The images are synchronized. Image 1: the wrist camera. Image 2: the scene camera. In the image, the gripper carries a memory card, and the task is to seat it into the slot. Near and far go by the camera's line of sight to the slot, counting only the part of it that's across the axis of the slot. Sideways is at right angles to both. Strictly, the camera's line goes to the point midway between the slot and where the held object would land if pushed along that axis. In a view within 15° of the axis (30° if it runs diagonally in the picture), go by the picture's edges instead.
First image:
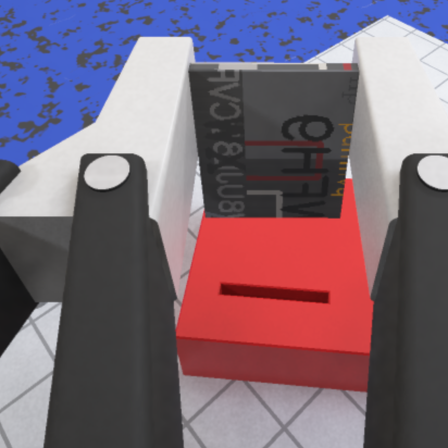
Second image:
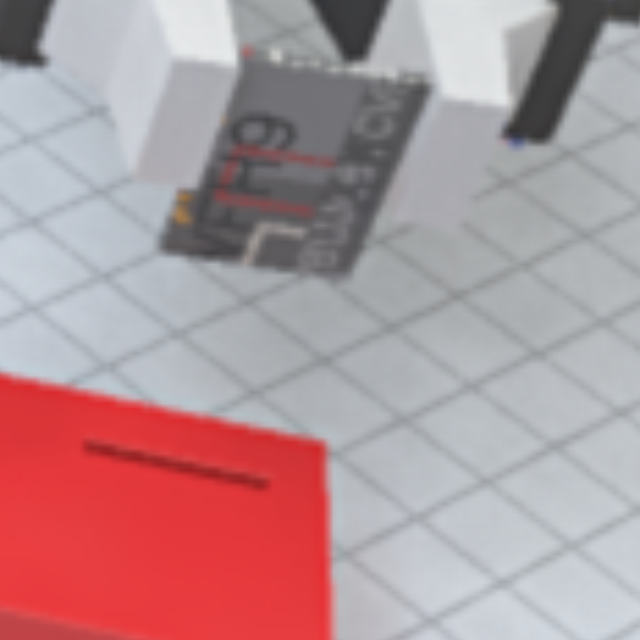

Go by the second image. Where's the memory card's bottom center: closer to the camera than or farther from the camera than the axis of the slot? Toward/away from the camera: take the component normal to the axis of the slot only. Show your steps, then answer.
The second image: bottom at x=252, y=263, slot at x=177, y=464
The first image: bottom at x=272, y=214, slot at x=274, y=292
Let g be the gap along the axis, d the offset away from the second image's camera, and s the offset to the right in the second image
s ≈ -0.6 mm
In the second image it looks 27.0 mm out along the axis: 0.79 g + 0.62 d = 27.0
In the first image it looks 13.3 mm out along the axis: 0.49 g - 0.83 d + 0.26 s = 13.3
Solving: g = 32.1 mm, d = 2.7 mm
=> farther
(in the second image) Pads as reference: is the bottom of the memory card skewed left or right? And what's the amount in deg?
0°
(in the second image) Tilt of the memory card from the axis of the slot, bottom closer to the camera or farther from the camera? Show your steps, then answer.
If it were straight, the memory card would be seen about 55° from end-on
It's seen about 53° from end-on
Its back end leans 55 - 53 = 2° closer to the camera, so its bottom points farther from the camera
=> farther
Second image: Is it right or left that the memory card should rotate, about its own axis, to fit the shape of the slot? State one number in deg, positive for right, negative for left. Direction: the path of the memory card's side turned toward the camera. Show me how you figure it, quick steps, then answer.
Across its bottom, its midline runs from x=157, y=249 to x=347, y=277
Matched to the slot, that would run from x=157, y=243 to x=347, y=283
So it's rolled about 5° right
=> -5
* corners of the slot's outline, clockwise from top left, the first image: x=220, y=283, x=329, y=291, x=328, y=302, x=218, y=293
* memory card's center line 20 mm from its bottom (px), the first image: x=273, y=130
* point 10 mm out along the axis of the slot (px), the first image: x=274, y=268
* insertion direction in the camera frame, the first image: [0.00, 0.76, 0.65]
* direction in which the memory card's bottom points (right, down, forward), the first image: [-0.01, 0.79, 0.62]
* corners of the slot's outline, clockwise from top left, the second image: x=85, y=438, x=271, y=477, x=271, y=490, x=84, y=450
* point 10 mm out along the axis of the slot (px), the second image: x=200, y=407
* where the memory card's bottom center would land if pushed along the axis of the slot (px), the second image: x=178, y=450
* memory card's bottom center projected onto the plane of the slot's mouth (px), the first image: x=272, y=305
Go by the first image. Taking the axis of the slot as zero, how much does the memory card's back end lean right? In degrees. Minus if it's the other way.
0
